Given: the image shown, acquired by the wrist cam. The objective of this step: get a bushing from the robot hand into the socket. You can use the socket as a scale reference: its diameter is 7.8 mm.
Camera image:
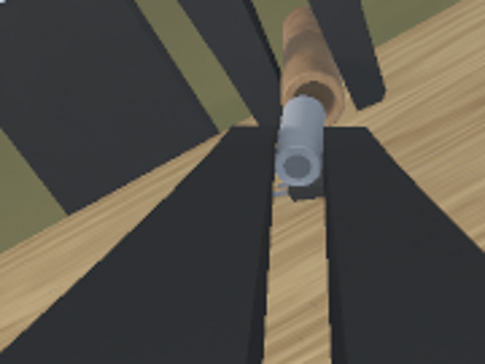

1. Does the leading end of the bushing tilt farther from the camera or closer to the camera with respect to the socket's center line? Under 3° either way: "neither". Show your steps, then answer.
If it were straight, the bushing would be seen about 21° from end-on
It's seen about 30° from end-on
Its back end leans 30 - 21 = 9° farther from the camera, so its leading end points closer to the camera
Answer: Closer
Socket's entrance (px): [313, 102]
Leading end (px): [304, 114]
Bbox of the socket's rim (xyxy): [291, 81, 335, 122]
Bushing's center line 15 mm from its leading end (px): [297, 164]
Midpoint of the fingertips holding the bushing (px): [299, 138]
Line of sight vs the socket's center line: 20°
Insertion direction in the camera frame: [-0.01, -0.21, 0.98]
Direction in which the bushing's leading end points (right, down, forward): [0.07, -0.36, 0.93]
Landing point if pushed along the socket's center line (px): [303, 101]
